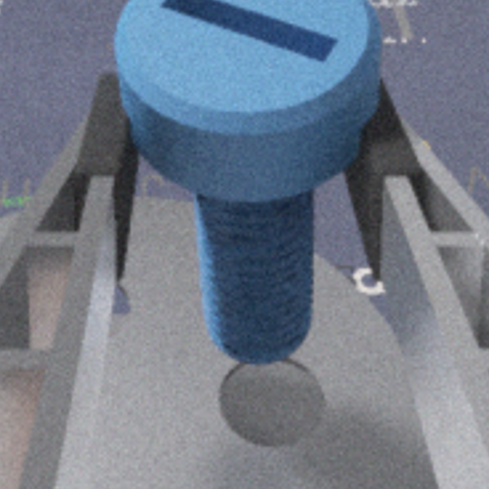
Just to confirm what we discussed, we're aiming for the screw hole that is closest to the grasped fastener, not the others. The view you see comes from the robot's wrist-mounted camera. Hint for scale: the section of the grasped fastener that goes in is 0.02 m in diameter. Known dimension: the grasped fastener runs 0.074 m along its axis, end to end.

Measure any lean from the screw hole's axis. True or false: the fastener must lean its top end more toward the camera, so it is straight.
False
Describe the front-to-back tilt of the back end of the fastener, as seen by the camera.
Leaning toward the camera
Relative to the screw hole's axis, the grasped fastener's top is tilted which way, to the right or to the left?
left
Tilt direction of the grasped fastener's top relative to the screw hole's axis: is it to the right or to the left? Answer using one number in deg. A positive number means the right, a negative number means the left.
-2
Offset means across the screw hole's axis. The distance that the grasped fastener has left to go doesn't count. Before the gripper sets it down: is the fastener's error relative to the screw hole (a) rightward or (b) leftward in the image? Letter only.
b
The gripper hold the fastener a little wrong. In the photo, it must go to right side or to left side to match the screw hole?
Right side
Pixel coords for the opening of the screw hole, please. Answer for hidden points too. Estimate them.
(271, 399)
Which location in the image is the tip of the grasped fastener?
(258, 318)
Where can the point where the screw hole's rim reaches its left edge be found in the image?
(218, 395)
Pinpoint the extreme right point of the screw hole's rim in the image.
(325, 402)
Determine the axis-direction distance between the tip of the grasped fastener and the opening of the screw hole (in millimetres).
22.9 mm
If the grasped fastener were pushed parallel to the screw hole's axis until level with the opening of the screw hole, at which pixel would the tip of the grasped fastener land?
(255, 399)
